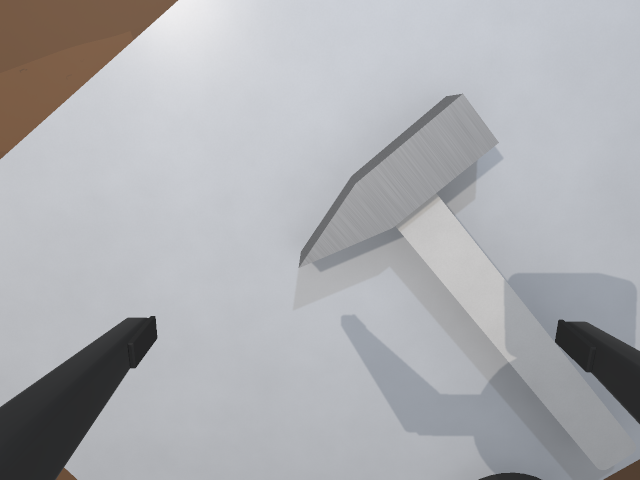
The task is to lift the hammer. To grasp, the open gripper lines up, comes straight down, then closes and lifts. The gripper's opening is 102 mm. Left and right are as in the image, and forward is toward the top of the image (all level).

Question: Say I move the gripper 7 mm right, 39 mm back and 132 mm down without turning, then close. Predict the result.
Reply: A finger hits the hammer on the way in.
